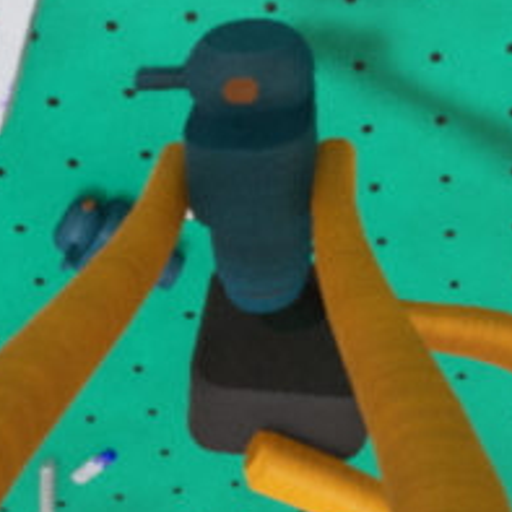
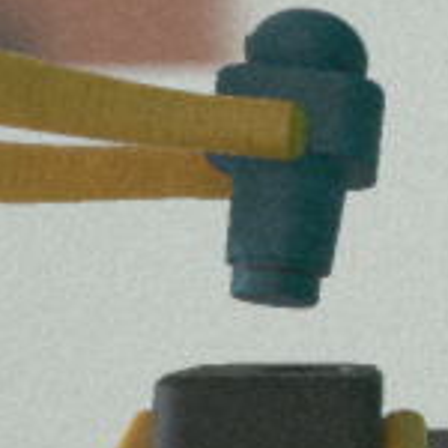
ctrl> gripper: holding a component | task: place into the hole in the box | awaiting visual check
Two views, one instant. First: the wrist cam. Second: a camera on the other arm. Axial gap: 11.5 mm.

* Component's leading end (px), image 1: [265, 283]
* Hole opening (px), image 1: [290, 300]
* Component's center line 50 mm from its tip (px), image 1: [249, 56]
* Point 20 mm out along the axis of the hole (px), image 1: [298, 227]
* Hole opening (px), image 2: [308, 369]
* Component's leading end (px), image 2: [273, 301]
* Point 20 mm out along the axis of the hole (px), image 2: [310, 251]
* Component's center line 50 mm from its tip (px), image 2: [309, 47]
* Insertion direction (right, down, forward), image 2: [0.00, 0.99, -0.16]
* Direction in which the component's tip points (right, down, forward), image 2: [-0.09, 0.95, -0.30]
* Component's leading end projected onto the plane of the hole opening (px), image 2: [272, 367]
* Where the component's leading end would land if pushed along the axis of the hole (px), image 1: [261, 326]
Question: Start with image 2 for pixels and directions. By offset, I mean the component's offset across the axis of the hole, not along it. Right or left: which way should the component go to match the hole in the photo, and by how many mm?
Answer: Right, 6 mm
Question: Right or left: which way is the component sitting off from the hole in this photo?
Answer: left
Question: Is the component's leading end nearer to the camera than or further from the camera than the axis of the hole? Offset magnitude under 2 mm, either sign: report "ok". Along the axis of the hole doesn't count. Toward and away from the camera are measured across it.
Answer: Further
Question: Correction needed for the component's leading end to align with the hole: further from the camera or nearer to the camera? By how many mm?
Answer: Nearer, 6 mm
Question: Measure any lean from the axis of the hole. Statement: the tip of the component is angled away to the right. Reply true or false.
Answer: false
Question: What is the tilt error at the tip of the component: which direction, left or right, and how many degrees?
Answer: Left, 6.4°
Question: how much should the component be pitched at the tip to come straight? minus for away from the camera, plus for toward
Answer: -7.5°
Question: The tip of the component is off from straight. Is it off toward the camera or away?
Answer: toward
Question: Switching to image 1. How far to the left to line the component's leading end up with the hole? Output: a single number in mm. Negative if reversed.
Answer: -6
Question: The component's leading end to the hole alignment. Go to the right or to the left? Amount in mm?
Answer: Right, 6 mm
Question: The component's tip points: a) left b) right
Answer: b
